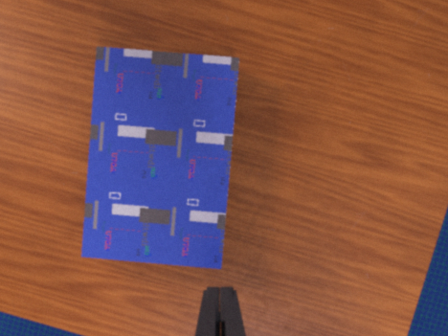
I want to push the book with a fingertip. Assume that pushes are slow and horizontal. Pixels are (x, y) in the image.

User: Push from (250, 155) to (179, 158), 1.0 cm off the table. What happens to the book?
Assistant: It slides along with almost no turn.
